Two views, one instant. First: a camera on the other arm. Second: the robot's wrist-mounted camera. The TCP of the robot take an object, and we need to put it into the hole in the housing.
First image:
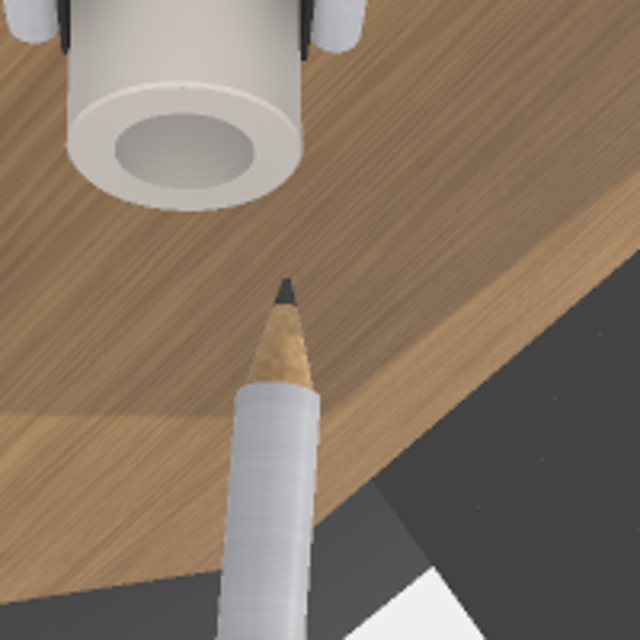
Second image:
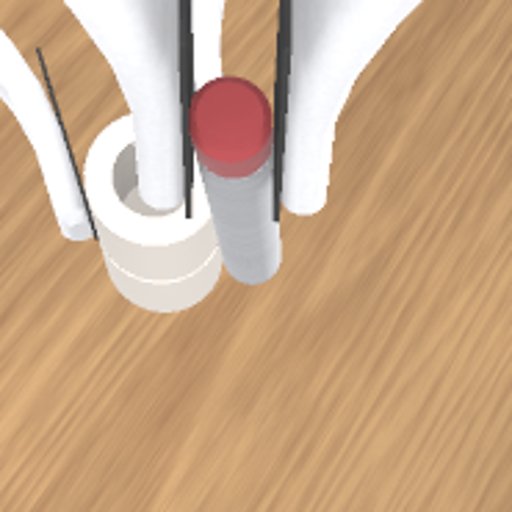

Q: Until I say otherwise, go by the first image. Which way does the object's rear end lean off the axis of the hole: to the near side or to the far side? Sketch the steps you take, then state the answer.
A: If it were straight, the object would be seen about 62° from end-on
It's seen about 67° from end-on
Its rear end leans 67 - 62 = 5° to the far side, so its leading end points to the near side
=> far side

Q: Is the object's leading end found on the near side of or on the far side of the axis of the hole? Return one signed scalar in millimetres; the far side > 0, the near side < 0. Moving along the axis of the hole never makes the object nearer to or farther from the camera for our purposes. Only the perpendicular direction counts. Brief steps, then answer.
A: The first image: leading end at (286, 279), hole at (185, 152)
The second image: leading end at (254, 271), hole at (153, 177)
Let g be the gap along the axis, d the offset away from the first image's camera, and s the offset to the right in the first image
s ≈ 11.1 mm
In the first image it looks 14.2 mm out along the axis: 0.85 g + 0.53 d - 0.02 s = 14.2
In the second image it looks -17.7 mm out along the axis: 0.34 g - 0.92 d + 0.18 s = -17.7
Solving: g = 2.9 mm, d = 22.5 mm
=> +22.5
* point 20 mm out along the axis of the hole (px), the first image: (184, 325)
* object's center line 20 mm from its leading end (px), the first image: (275, 442)
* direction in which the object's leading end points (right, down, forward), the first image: [0.06, -0.96, 0.26]
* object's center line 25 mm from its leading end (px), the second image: (249, 241)
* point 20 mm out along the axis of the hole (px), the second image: (146, 133)
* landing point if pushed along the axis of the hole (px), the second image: (254, 276)
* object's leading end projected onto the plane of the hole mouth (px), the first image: (286, 257)

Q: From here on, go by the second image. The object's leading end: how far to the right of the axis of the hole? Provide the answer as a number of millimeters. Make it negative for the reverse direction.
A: +17.1

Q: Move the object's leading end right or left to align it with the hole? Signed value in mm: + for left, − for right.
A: +17.1
